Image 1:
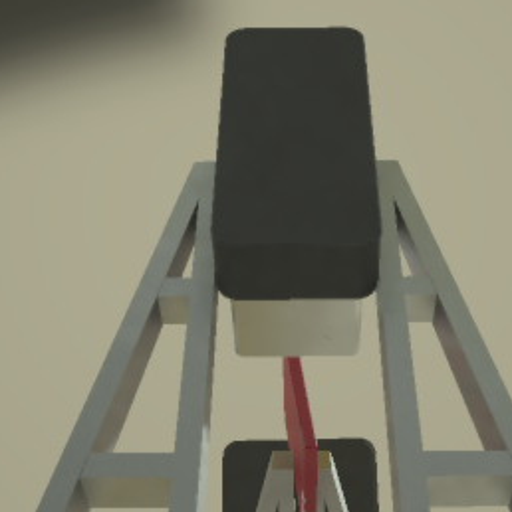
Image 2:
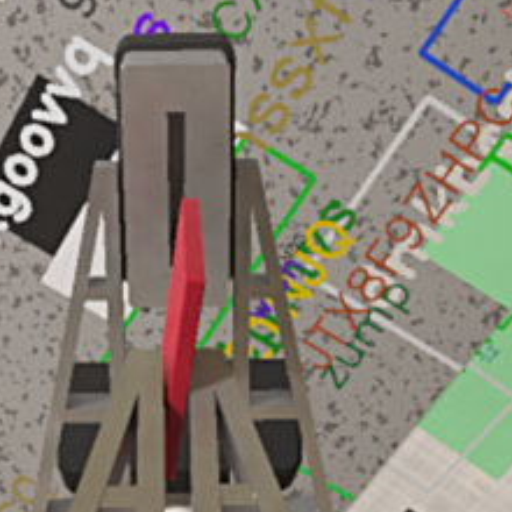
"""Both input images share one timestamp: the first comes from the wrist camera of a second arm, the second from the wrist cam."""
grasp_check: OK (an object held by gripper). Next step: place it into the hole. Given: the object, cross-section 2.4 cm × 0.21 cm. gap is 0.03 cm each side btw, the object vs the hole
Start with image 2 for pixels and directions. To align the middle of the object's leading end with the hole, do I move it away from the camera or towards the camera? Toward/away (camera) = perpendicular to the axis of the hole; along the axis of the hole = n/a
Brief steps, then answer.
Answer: Image 2: leading end at (177, 284), hole at (177, 192)
Image 1: leading end at (298, 382), hole at (296, 246)
Let g be the gap along the axis, d the offset away from image 2's camera, and s the offset to the right in image 2
s ≈ -0.2 mm
In image 2 it looks 12.3 mm out along the axis: 0.26 g + 0.97 d = 12.3
In image 1 it looks 22.2 mm out along the axis: 0.66 g + 0.75 d - 0.01 s = 22.2
Solving: g = 27.6 mm, d = 5.3 mm
Answer: towards

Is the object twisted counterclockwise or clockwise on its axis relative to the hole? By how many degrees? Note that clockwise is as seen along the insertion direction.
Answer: clockwise, 9°

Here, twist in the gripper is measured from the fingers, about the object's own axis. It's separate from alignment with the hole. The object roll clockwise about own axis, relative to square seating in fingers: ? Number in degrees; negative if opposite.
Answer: 9
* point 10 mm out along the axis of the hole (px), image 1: (296, 289)
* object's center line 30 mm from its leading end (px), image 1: (299, 470)
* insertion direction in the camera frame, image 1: [-0.01, -0.69, -0.72]
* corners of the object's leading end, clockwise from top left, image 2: (182, 197), (198, 199), (173, 366), (158, 364)
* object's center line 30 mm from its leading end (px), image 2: (179, 376)
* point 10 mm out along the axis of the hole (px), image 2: (177, 209)
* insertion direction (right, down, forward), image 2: [0.00, -0.44, 0.90]
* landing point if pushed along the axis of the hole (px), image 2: (176, 225)
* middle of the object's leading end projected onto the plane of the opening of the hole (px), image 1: (298, 274)
